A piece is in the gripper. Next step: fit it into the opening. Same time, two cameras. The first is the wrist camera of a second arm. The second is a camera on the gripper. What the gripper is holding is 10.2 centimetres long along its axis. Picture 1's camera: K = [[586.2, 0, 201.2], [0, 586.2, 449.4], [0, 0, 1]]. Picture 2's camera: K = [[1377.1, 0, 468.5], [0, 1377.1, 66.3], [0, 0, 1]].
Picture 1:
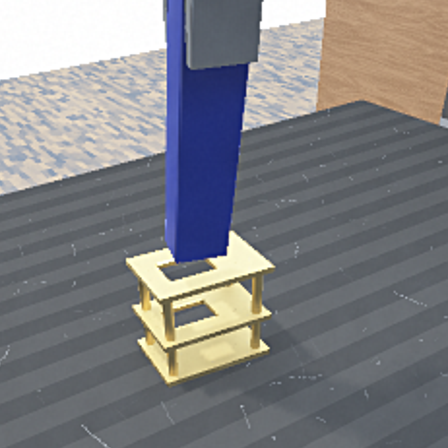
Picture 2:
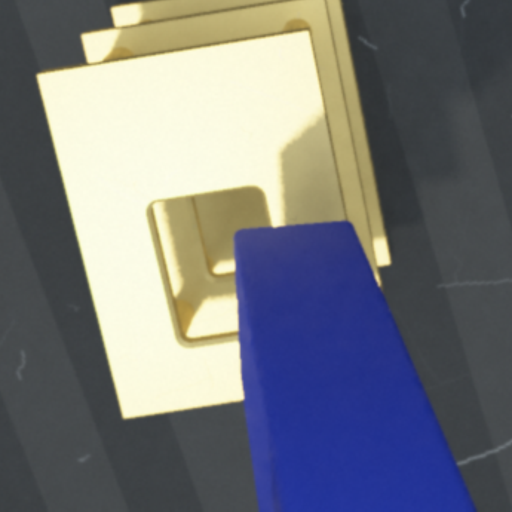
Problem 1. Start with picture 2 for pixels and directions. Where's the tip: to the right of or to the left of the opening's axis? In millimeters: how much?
12.6 mm right

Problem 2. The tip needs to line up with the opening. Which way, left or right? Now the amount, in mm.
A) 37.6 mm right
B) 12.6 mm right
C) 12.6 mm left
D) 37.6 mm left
C

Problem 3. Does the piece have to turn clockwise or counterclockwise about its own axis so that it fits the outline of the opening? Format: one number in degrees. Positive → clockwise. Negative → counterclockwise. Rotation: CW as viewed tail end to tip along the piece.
-9

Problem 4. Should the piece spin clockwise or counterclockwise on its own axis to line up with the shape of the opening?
counterclockwise

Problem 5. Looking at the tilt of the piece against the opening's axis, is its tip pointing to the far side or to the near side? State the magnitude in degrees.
6° to the far side

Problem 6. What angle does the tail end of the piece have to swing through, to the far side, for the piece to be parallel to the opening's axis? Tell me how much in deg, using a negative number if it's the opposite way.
6

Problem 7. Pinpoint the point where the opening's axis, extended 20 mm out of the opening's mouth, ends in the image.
[197, 324]

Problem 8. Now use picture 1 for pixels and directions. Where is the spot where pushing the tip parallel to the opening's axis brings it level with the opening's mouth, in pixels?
[197, 279]

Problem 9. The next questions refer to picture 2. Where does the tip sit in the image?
[297, 302]

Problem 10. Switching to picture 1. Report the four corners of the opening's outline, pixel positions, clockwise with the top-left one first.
[155, 264], [201, 251], [218, 267], [170, 281]

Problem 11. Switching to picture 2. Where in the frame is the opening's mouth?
[220, 268]

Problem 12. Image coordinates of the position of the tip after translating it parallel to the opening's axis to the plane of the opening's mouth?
[308, 260]

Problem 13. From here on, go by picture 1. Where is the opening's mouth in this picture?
[186, 266]

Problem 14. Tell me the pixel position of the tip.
[196, 246]

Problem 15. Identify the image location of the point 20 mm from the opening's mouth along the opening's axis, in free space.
[184, 224]

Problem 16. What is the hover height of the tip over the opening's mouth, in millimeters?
15.7

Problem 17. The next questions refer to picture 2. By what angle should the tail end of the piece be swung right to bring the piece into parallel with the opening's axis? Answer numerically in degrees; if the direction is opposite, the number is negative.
-10

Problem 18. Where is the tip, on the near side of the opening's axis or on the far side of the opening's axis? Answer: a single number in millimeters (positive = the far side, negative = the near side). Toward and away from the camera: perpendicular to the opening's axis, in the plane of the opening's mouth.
-5.7

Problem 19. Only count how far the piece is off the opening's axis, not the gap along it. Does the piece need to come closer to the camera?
No.

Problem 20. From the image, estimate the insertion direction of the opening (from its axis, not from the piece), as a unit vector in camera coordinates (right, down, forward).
[-0.01, -0.26, 0.97]

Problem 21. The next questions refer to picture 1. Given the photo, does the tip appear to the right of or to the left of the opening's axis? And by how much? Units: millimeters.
4.7 mm right

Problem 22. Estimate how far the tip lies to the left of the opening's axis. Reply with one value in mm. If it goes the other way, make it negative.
-4.7
